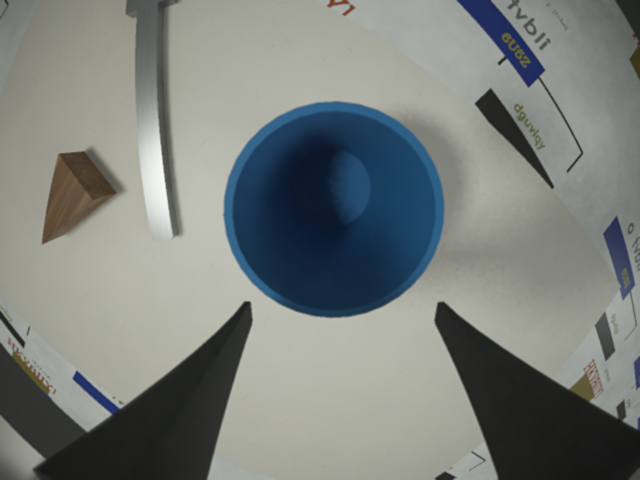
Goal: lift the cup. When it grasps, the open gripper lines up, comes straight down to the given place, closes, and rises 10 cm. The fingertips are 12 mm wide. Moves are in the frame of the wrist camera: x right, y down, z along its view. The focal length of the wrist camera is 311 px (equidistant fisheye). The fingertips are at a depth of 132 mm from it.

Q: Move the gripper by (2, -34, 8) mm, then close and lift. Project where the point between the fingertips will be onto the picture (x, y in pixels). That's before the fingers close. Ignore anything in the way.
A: (349, 234)

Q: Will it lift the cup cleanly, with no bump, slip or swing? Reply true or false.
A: false
